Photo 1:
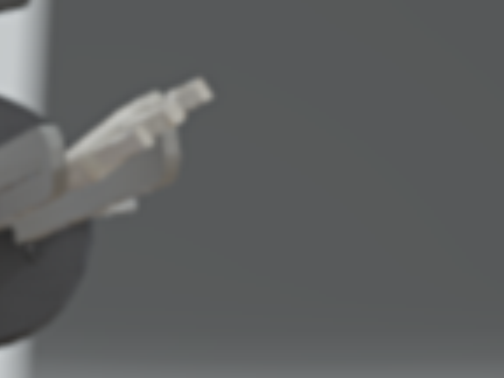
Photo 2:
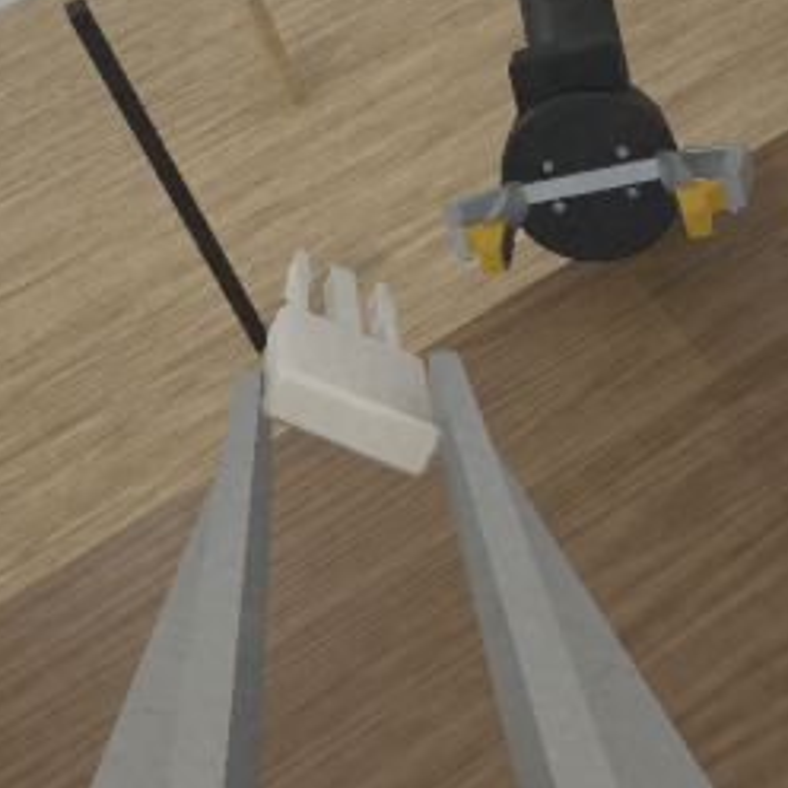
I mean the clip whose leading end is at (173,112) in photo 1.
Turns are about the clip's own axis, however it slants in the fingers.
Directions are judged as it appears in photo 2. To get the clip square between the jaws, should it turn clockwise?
No

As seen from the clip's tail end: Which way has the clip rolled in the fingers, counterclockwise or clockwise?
Clockwise
